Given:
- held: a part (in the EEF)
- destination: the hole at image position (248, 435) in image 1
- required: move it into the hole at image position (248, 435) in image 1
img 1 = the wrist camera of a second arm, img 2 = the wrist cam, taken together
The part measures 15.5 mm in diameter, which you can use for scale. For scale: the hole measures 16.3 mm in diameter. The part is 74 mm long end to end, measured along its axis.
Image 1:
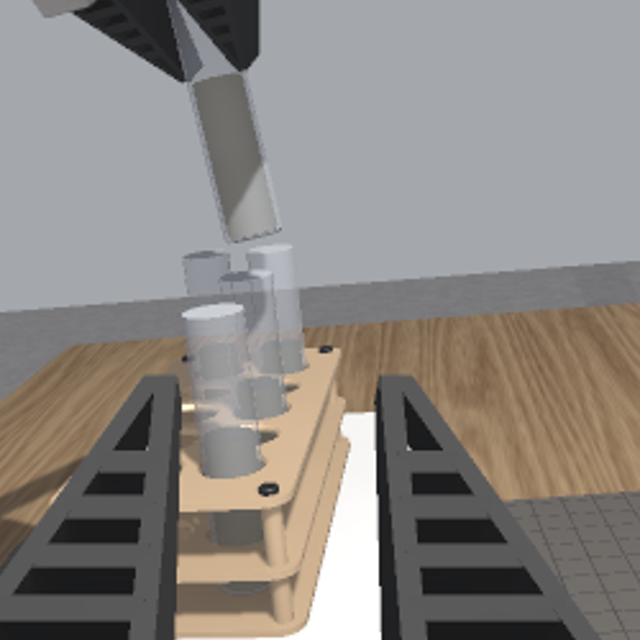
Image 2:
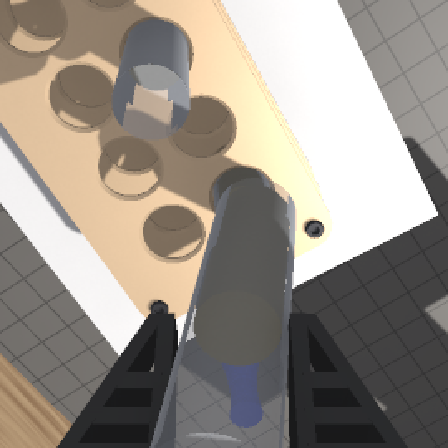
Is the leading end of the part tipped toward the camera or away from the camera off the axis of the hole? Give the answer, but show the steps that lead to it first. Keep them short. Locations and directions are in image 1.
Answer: If it were straight, the part would be seen about 82° from end-on
It's seen about 87° from end-on
Its rear end leans 87 - 82 = 5° away from the camera, so its leading end points toward the camera
Answer: toward

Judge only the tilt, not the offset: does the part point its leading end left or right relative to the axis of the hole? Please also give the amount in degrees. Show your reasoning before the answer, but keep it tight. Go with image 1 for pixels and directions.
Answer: Leading end at [254, 237]
50 mm back along its center line: [208, 45]
If it were straight, that would be at [231, 39]
The difference has a component of 22.9 px left
At about 3.98 px/mm, that's 22.9 / 3.98 = 5.8 mm
Its rear end leans asin(5.8 / 50) = 7° that way, so its leading end points right
Answer: right, 7 degrees

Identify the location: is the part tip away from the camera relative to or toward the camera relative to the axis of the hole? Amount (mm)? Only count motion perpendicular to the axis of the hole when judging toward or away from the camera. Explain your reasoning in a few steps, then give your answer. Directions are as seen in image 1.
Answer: Image 1: leading end at [254, 237], hole at [248, 435]
Image 2: leading end at [256, 213], hole at [201, 128]
Let g be the gap along the axis, d the offset away from image 1's camera, and s the offset to the right in image 1
s ≈ 8.0 mm
In image 1 it looks 50.4 mm out along the axis: 0.94 g + 0.33 d = 50.4
In image 2 it looks 16.7 mm out along the axis: 0.32 g - 0.74 d - 0.59 s = 16.7
Solving: g = 55.4 mm, d = -5.0 mm
Answer: toward, 5.0 mm
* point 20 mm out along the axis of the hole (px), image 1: [239, 366]
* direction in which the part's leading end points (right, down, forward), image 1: [0.23, 0.97, 0.12]
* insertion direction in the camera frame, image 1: [0.11, 0.97, 0.22]
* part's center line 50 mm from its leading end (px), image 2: [231, 362]
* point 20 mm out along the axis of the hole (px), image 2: [203, 156]
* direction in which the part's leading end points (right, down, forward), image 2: [0.10, -0.47, 0.88]
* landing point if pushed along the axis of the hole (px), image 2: [238, 123]
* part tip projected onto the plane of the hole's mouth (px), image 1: [277, 438]

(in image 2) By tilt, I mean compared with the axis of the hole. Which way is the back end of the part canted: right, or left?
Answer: It's canted left.

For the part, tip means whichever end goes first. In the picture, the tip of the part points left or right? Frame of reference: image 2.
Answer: right
